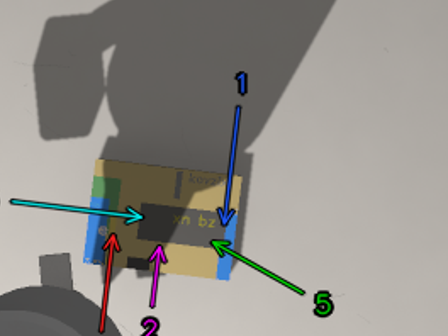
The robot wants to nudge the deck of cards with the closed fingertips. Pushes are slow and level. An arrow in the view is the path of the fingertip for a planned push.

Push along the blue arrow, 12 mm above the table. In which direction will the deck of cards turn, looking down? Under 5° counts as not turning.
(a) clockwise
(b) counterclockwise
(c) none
a
